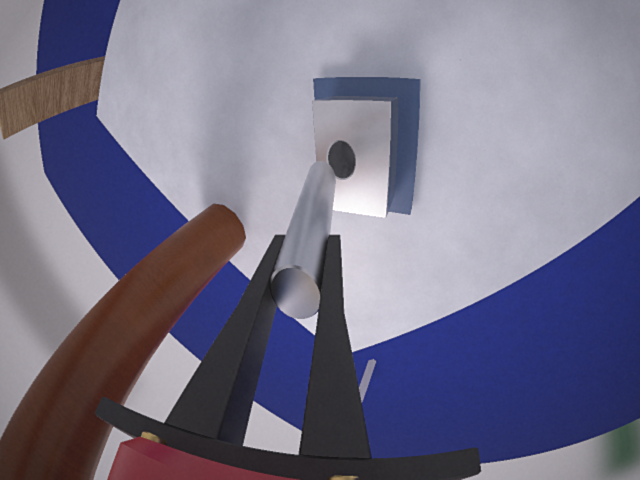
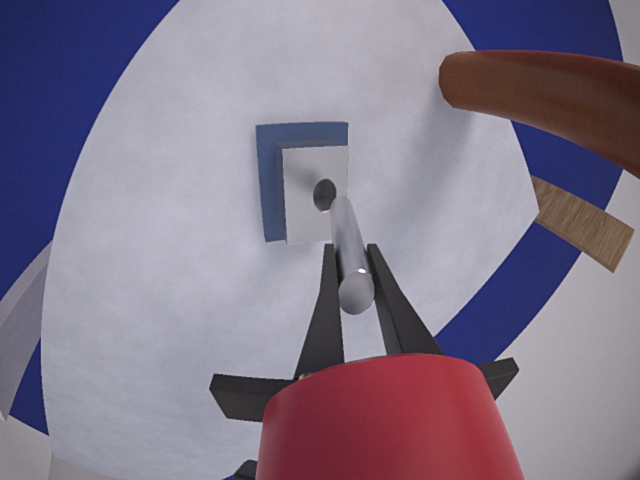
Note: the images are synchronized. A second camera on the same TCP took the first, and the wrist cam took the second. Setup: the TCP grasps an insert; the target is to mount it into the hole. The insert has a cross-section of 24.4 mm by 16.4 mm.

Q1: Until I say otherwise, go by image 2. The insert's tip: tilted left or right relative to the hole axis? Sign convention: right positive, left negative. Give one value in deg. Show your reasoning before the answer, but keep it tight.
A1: Tip at [341, 211]
50 mm back along its center line: [347, 247]
If it were straight, that would be at [373, 246]
The difference has a component of 24.7 px left
At about 1.7 px/mm, that's 24.7 / 1.7 = 14.5 mm
Its rear end leans asin(14.5 / 50) = 17° that way, so its tip points right
Answer: 17
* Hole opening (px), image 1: [341, 160]
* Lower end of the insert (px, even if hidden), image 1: [321, 180]
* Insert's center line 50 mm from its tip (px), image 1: [311, 226]
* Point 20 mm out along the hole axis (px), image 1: [331, 169]
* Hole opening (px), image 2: [325, 195]
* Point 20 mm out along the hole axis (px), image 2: [333, 204]
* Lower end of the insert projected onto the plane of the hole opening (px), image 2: [325, 194]
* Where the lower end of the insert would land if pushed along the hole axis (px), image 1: [341, 161]
